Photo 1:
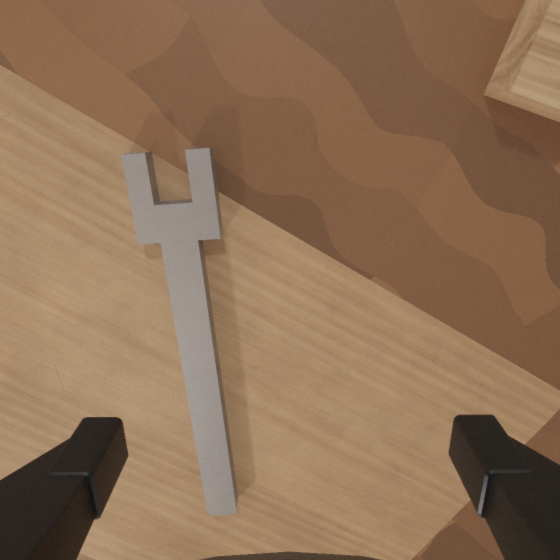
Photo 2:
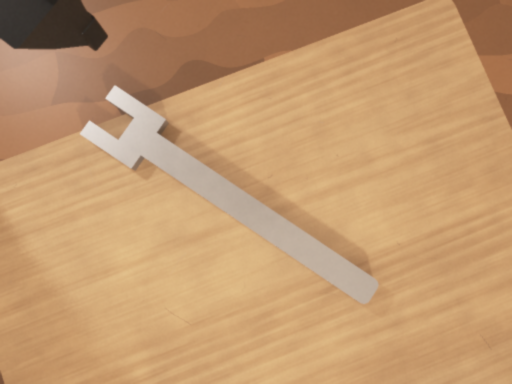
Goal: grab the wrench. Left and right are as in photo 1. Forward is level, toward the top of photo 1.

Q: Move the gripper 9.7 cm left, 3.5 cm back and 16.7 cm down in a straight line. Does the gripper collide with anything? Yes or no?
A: No
